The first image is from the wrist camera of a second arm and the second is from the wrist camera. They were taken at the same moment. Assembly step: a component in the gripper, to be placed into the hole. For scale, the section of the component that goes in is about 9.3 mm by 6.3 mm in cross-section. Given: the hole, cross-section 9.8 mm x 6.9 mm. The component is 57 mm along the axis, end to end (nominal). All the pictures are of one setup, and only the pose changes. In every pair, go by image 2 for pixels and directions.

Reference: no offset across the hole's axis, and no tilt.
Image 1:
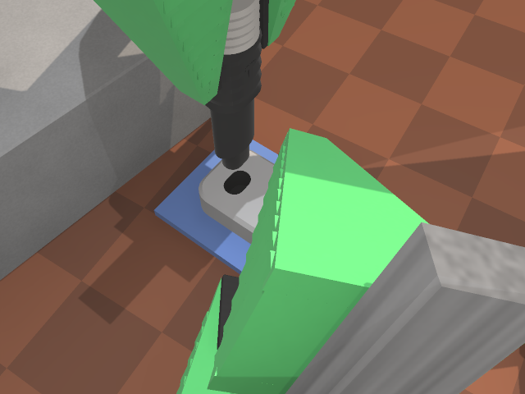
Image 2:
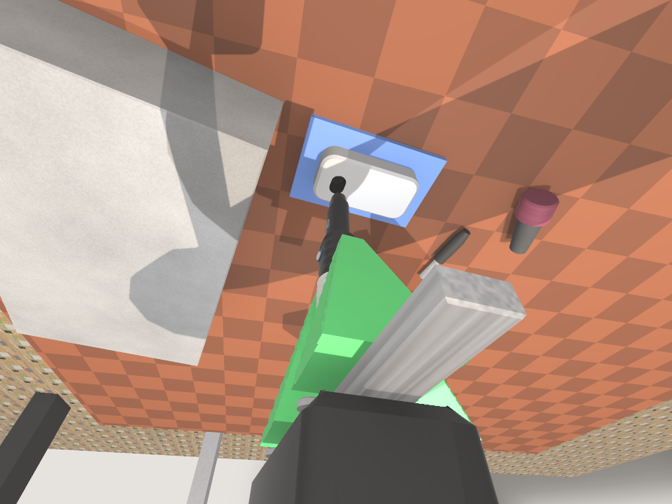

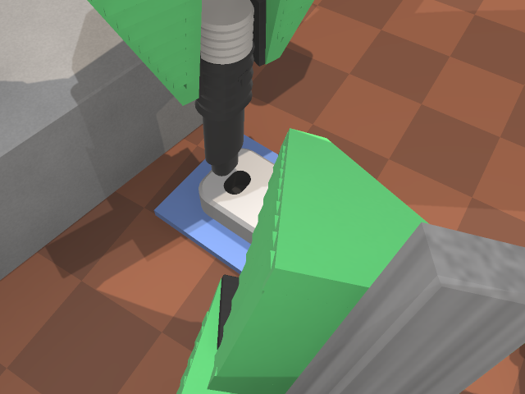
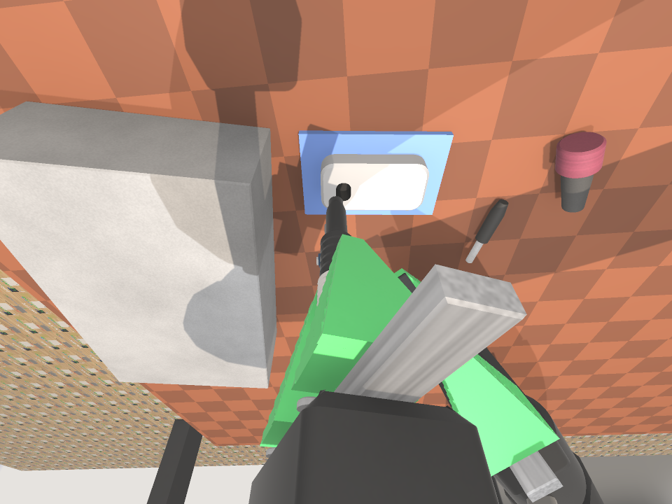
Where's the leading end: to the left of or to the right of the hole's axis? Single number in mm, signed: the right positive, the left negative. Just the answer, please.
-3.5
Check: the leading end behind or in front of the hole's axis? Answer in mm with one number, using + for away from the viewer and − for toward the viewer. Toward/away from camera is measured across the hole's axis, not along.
1.3
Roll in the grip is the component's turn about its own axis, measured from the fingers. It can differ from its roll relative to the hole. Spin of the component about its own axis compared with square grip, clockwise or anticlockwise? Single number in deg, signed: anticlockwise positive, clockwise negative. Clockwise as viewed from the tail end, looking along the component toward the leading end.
19
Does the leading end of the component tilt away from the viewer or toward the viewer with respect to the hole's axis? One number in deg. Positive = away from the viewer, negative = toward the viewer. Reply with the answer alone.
3
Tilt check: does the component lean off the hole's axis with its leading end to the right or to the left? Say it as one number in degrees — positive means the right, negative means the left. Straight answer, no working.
-1
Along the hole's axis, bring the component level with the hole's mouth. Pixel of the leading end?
(335, 194)
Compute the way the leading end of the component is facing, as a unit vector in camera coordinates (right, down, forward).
[-0.02, -0.66, 0.75]

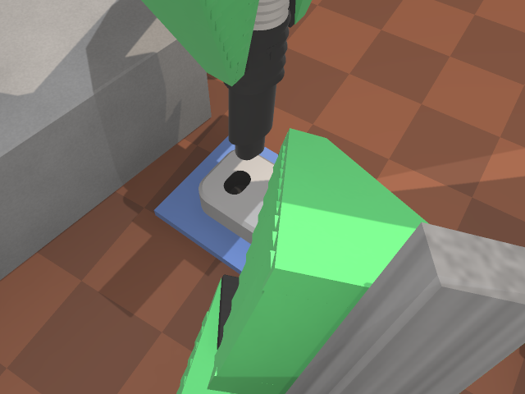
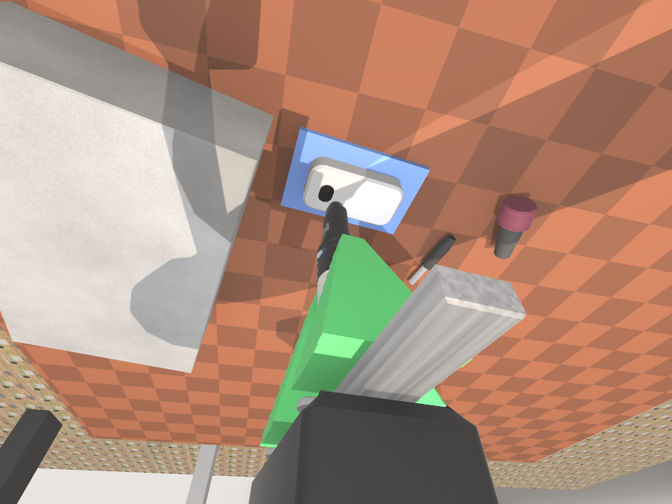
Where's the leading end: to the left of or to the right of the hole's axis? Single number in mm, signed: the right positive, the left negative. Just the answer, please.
3.7
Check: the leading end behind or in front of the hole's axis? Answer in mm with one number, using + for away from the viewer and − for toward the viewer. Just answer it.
-1.9
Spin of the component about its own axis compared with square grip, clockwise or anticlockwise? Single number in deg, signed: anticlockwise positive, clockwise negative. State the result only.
-12
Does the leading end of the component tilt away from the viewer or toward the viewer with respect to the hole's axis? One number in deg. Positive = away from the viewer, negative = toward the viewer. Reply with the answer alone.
4
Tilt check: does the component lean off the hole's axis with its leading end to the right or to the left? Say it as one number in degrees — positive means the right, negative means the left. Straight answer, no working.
-1
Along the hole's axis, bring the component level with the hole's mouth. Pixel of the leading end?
(333, 190)
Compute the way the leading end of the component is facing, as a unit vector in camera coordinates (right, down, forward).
[-0.04, -0.62, 0.79]

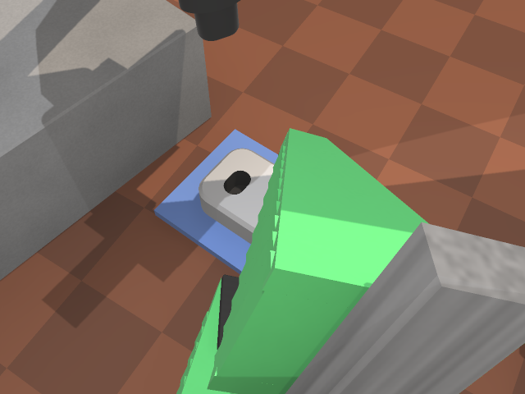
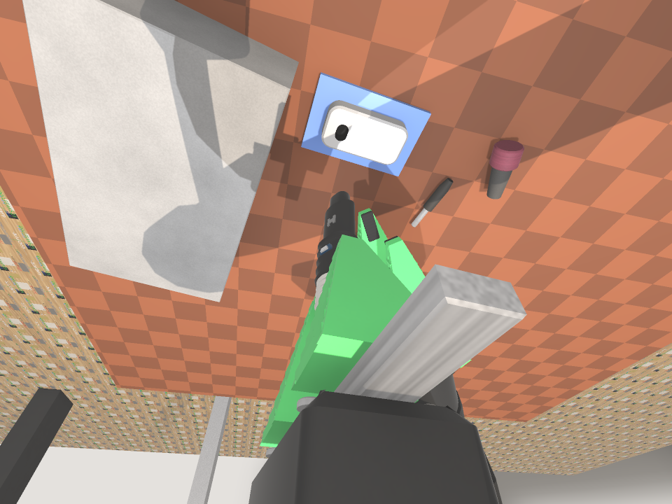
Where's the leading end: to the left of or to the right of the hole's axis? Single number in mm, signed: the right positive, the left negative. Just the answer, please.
-1.5
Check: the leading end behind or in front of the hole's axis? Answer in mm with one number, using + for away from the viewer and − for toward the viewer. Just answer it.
2.0
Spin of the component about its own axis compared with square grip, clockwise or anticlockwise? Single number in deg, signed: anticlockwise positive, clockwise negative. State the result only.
-29
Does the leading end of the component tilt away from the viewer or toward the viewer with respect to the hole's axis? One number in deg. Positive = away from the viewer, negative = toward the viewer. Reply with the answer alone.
-2
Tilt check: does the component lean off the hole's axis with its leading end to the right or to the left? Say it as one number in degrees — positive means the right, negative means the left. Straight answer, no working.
2
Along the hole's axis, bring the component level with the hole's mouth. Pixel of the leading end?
(339, 136)
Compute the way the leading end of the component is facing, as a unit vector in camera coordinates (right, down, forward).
[0.02, -0.72, 0.70]

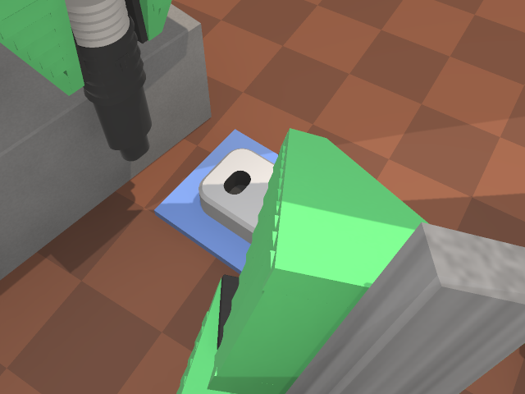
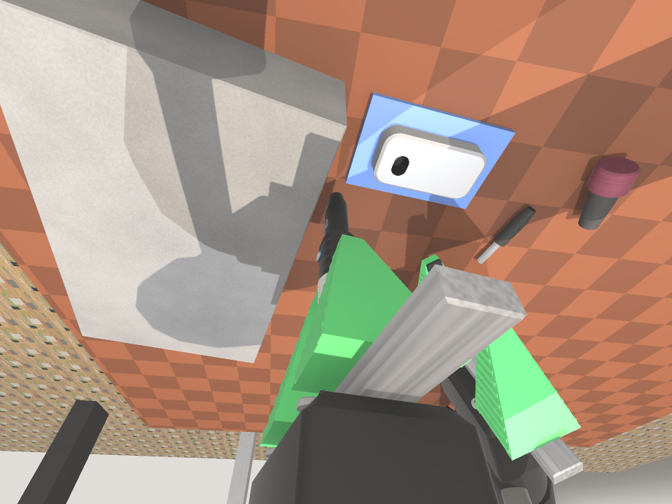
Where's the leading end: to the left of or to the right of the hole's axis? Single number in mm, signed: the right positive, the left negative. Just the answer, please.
-30.0
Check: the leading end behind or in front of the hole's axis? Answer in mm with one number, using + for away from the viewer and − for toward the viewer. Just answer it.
4.0
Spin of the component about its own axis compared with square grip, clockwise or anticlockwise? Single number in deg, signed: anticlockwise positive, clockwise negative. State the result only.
0
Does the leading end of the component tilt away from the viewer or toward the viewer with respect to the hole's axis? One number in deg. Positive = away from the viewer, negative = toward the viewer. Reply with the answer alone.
-1
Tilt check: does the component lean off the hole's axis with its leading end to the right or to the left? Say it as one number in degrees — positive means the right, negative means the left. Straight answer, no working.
-1
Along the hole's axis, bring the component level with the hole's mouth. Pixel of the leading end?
(335, 183)
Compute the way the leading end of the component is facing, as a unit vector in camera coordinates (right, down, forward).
[-0.03, -0.70, 0.71]

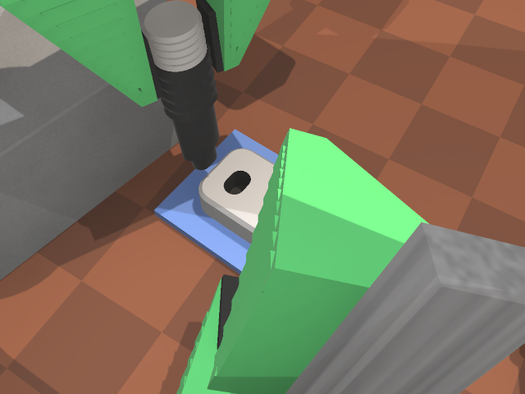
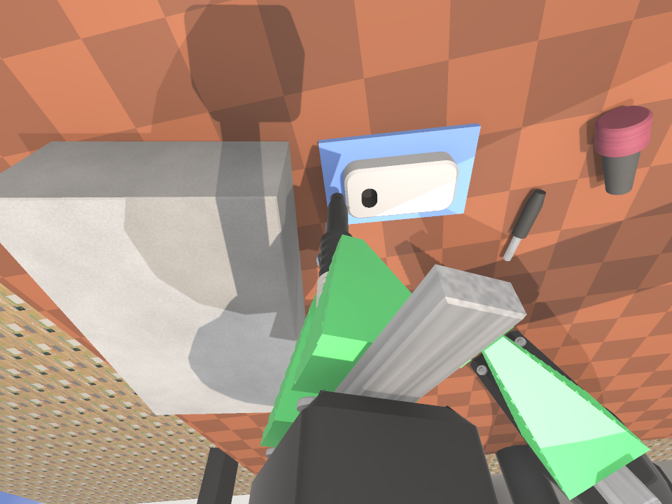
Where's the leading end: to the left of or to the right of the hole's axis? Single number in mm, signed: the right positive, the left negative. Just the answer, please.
-13.9
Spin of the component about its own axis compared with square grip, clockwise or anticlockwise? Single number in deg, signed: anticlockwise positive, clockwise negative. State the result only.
23
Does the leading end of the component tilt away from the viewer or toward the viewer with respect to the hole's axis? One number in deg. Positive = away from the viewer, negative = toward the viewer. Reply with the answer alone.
-3
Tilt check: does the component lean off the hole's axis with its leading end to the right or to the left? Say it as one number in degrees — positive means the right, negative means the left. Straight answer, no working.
2
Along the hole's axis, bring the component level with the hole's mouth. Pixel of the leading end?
(337, 200)
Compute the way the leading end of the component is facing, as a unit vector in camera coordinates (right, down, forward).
[0.00, -0.69, 0.72]
